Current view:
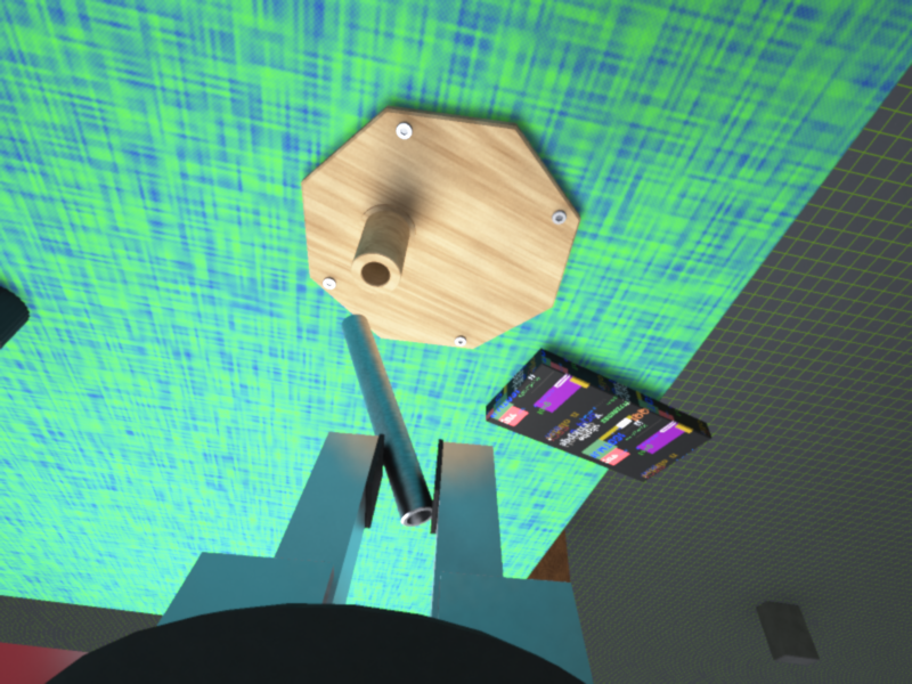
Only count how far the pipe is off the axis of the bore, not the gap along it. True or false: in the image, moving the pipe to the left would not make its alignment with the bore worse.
False
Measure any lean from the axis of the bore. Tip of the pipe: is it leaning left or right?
Left.
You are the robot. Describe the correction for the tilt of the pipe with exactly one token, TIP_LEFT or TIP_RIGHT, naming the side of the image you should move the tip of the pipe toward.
TIP_RIGHT
